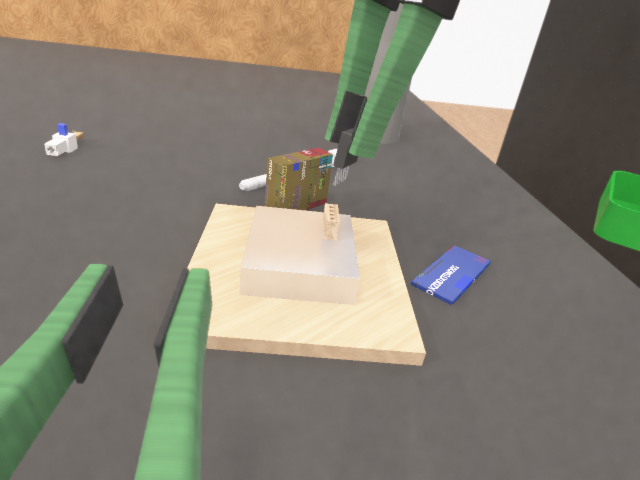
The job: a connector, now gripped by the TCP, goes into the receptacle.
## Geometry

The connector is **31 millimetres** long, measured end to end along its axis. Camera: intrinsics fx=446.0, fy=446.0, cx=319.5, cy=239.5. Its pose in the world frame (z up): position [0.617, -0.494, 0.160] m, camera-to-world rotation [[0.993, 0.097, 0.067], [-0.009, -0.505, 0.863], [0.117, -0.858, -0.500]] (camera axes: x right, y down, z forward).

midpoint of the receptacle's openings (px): (332, 212)
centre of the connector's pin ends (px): (339, 182)
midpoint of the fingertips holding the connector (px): (348, 148)
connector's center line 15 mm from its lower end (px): (346, 158)
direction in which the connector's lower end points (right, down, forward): [-0.23, 0.86, 0.46]
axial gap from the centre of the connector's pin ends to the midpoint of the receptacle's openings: 20.3 mm
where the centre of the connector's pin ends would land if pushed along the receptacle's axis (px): (335, 213)
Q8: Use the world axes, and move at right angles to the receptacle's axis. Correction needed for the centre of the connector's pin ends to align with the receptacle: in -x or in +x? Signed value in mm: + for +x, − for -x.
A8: -2.0
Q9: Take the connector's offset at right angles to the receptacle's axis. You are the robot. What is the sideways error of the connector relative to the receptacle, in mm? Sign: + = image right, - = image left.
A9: +2.0 mm
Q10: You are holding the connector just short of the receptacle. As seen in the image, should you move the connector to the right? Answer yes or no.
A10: No
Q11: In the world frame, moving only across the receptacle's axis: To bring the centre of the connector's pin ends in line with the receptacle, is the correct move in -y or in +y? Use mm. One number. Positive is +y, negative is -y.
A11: 0.5
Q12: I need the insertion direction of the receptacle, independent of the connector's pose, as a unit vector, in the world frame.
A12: [0.00, 0.00, -1.00]
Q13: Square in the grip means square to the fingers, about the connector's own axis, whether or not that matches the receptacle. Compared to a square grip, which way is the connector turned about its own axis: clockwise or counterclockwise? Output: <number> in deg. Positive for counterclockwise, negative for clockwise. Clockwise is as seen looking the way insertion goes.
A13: 31.5
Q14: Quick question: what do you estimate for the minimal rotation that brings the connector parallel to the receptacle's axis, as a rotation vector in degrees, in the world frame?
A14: [2, -7, 0]
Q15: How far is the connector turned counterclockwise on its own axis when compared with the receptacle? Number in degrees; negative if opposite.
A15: -27.2
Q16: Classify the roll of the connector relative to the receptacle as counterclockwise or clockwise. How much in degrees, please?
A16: clockwise, 27.2°
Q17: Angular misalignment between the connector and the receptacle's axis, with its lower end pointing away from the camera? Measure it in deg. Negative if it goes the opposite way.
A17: -2.9
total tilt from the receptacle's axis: 7.1°
